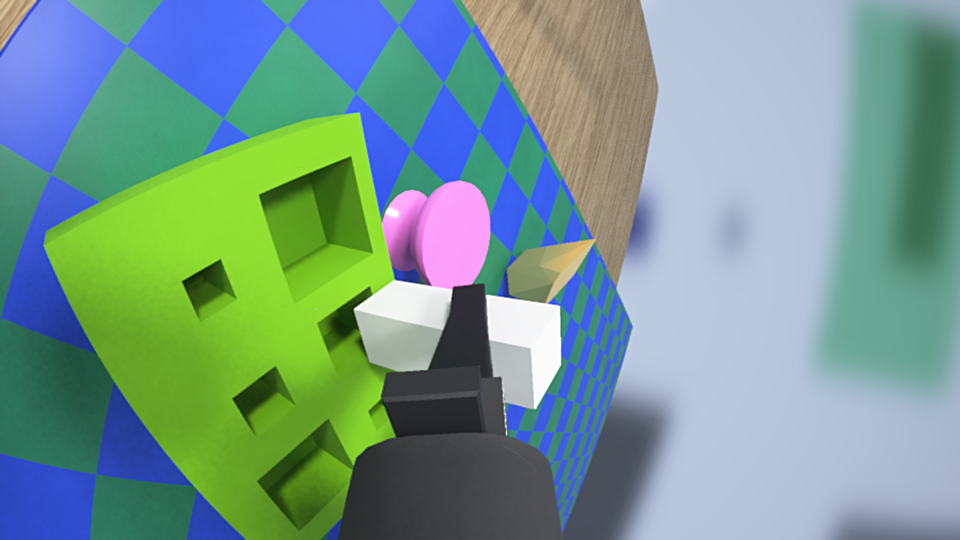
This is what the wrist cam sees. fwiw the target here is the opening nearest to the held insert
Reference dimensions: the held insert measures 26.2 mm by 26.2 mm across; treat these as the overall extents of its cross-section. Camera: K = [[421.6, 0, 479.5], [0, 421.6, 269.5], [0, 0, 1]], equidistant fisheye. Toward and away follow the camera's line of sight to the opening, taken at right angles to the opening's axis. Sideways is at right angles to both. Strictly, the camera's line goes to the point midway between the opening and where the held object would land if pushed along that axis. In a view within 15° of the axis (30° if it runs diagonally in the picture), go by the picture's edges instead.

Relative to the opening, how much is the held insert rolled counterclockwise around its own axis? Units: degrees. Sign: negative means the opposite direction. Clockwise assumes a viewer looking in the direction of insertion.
-3
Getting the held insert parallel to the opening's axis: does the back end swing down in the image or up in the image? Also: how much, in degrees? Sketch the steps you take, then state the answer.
Tip at [381, 320]
50 mm back along its center line: [483, 344]
If it were straight, that would be at [478, 354]
The difference has a component of 11.5 px up in the image
At about 2.72 px/mm, that's 11.5 / 2.72 = 4.2 mm
Its back end leans asin(4.2 / 50) = 5° that way, so its tip points down in the image
=> down, 5 degrees
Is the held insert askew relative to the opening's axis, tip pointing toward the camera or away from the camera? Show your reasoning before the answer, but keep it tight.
If it were straight, the held insert would be seen about 48° from end-on
It's seen about 50° from end-on
Its back end leans 50 - 48 = 2° away from the camera, so its tip points toward the camera
=> toward
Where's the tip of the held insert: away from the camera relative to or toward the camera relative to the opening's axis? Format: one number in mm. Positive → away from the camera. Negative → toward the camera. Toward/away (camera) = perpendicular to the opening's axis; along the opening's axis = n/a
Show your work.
Tip at [381, 320], opening at [354, 333]
Gap along the axis ≈ 2.4 mm
Pushed straight in, it lands at [377, 319]
Its miss has a component of 17.1 px away from the camera
Scale that way ≈ 1.63 px/mm
Offset = 17.1 / 1.63 = 10.5 mm
=> 10.5
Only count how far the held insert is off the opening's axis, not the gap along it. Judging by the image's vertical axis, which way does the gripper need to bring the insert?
Down
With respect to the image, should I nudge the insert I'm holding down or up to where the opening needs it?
down
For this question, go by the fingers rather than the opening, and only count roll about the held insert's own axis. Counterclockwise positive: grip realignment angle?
+3°
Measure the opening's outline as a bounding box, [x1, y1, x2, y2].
[316, 285, 386, 380]
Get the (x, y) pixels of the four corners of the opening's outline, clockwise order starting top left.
[316, 323], [370, 285], [386, 341], [339, 380]
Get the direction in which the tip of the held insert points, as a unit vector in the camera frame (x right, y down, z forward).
[-0.87, -0.11, 0.47]
